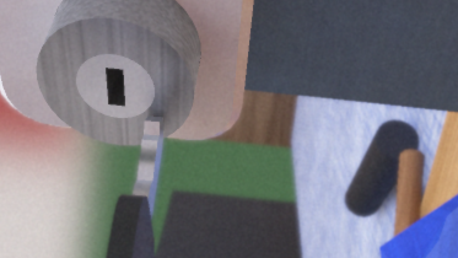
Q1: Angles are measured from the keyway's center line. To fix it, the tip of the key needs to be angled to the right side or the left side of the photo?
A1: It needs to be angled to the right side.

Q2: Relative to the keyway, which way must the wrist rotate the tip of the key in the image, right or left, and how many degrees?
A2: Right, 3 degrees

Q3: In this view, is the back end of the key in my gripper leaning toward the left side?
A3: No

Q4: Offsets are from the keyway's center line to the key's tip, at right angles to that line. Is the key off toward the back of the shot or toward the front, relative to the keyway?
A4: Toward the back

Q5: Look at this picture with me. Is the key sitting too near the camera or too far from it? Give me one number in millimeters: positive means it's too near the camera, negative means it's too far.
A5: -4.6 mm

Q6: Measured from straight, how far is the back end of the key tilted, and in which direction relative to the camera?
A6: 12°, away from the camera

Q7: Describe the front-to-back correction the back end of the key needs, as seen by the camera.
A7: Leaning toward the camera

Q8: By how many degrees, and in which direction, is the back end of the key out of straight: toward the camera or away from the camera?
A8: 12°, away from the camera

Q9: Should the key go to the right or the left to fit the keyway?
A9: It should go to the left.

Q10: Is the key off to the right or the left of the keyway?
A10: It's off to the right.
